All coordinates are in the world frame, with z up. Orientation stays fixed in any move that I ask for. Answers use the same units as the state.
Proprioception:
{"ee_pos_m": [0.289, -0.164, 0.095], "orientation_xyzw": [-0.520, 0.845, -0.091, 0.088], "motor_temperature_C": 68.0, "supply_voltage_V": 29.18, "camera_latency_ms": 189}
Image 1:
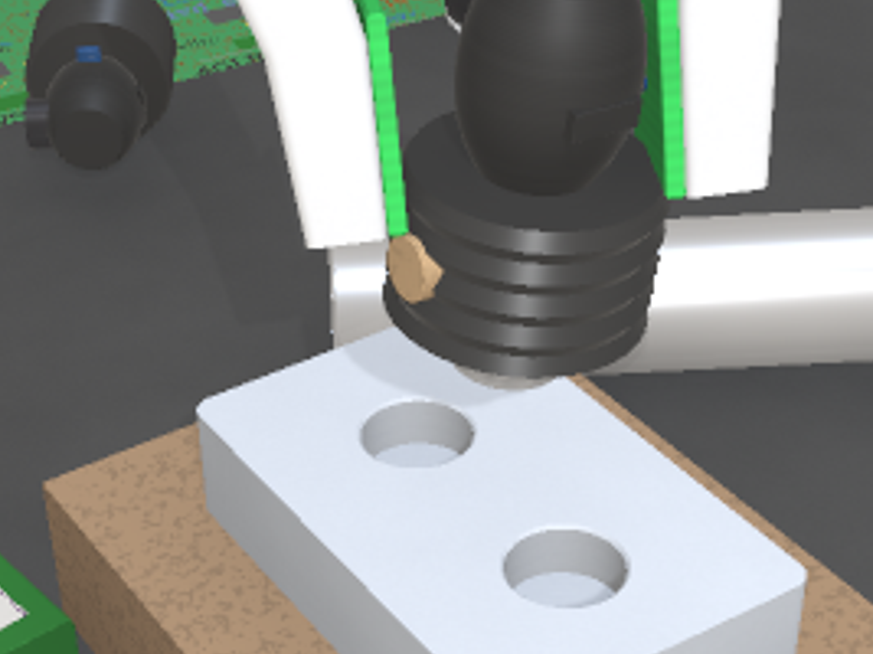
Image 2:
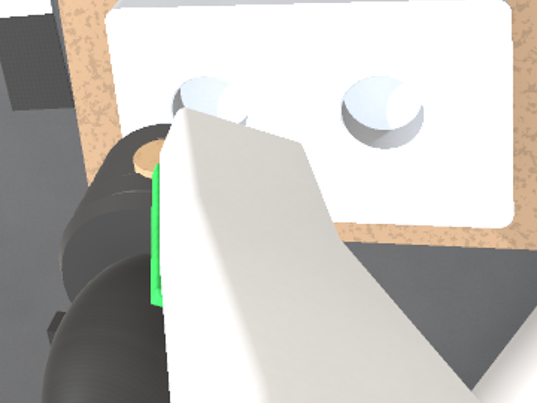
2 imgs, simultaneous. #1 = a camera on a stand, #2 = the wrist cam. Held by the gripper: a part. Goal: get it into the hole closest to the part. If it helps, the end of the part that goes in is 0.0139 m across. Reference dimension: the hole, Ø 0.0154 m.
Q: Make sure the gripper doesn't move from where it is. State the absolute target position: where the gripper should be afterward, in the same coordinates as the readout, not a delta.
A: [0.289, -0.164, 0.095]
